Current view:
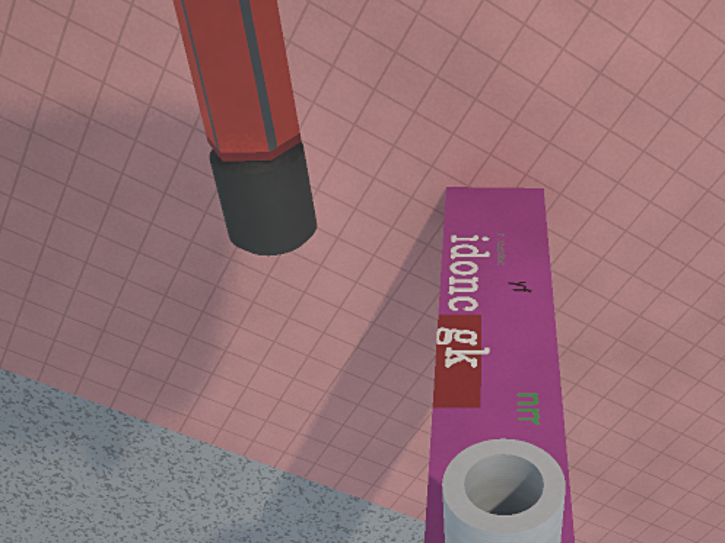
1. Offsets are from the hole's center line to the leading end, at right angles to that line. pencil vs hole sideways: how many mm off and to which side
24 mm, left
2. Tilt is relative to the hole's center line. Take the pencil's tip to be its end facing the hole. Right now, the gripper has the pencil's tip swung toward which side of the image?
Right
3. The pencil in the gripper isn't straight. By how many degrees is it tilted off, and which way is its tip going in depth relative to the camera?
2.3°, tip toward the camera
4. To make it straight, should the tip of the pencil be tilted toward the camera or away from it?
The tip should be tilted 2.3° away from the camera.
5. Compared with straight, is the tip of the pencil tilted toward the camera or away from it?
The tip is tilted 2.3° toward the camera.
